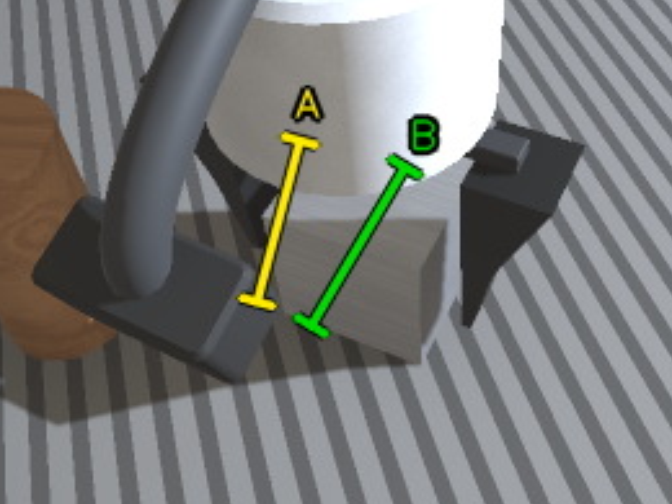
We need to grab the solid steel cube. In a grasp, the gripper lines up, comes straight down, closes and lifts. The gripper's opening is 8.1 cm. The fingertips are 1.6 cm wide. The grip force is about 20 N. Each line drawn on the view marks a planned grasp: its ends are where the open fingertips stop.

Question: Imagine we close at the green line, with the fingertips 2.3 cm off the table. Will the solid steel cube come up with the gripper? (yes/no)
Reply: yes
